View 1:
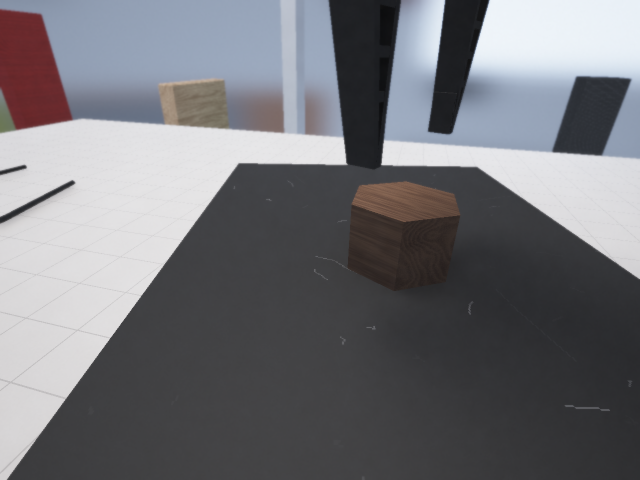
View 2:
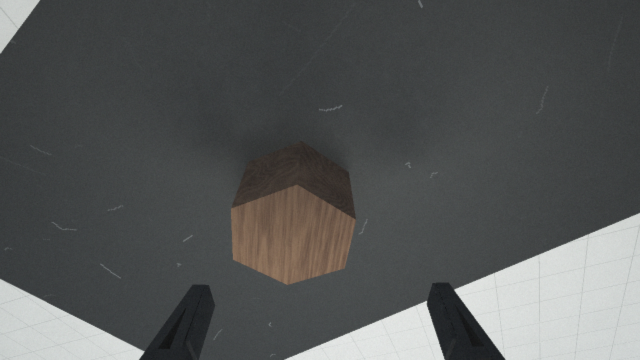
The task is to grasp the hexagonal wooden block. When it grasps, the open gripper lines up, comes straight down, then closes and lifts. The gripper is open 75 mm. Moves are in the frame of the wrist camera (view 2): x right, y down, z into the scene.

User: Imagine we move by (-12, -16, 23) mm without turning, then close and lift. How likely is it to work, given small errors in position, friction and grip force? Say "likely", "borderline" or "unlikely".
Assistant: borderline

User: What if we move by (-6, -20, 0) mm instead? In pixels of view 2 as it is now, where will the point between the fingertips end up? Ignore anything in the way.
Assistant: (302, 237)
